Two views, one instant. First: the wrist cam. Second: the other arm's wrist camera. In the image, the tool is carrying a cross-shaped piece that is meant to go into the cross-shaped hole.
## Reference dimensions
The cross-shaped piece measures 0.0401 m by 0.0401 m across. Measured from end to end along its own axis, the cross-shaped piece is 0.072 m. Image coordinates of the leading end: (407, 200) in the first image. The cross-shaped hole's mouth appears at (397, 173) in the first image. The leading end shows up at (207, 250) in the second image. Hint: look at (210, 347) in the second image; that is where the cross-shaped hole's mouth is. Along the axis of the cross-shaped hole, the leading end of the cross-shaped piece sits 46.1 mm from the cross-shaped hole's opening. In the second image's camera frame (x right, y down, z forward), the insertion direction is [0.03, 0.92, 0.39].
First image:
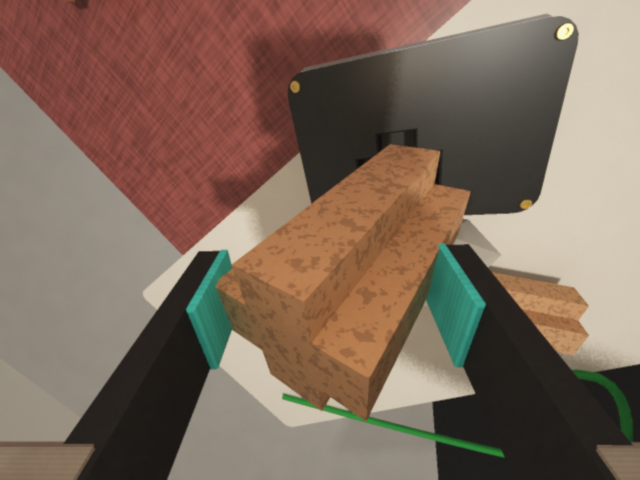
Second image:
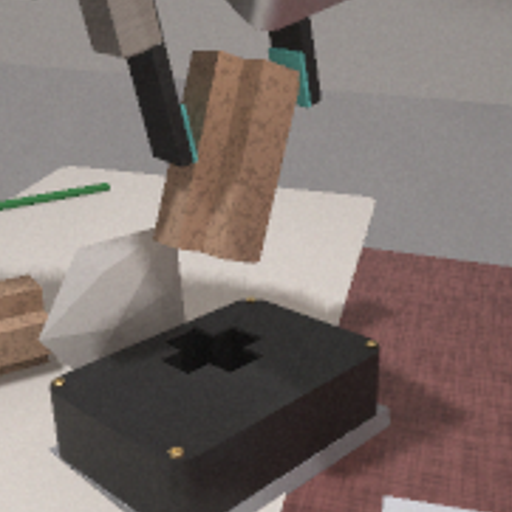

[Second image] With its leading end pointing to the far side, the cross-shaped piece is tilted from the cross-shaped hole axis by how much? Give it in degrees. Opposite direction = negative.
-15
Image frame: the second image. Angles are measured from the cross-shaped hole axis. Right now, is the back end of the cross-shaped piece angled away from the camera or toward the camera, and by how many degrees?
Away from the camera, 15 degrees
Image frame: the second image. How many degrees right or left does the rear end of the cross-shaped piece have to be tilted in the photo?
15° left.
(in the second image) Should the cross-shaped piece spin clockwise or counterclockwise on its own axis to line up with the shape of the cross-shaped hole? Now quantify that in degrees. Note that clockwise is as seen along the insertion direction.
counterclockwise, 8°
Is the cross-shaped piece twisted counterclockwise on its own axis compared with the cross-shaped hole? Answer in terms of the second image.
no
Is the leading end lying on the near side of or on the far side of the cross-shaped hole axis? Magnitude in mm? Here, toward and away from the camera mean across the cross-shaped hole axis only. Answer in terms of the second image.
near side, 7.7 mm
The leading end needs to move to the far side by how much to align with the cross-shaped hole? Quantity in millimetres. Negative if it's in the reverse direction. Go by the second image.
7.7
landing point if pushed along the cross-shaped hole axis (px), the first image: (406, 161)
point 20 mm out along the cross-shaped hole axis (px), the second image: (208, 304)
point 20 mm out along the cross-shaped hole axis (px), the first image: (396, 188)
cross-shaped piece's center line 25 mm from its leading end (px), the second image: (221, 187)
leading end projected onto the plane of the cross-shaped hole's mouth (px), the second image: (212, 356)
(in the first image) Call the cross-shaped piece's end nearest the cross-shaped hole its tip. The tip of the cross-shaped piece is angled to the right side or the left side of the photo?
It is angled to the right side.
